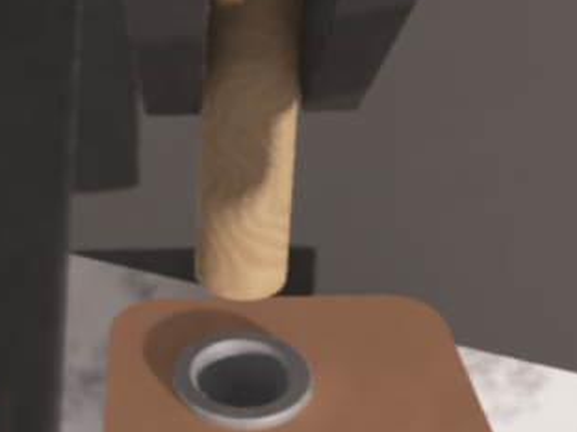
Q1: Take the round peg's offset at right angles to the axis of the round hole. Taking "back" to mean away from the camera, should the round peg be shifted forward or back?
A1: forward
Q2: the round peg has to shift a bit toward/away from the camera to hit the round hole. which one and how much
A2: toward, 4.0 mm
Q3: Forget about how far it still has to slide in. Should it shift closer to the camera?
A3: Yes
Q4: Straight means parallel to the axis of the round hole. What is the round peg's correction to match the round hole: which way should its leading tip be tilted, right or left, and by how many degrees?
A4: Right, 2 degrees
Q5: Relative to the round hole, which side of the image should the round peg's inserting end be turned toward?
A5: Right
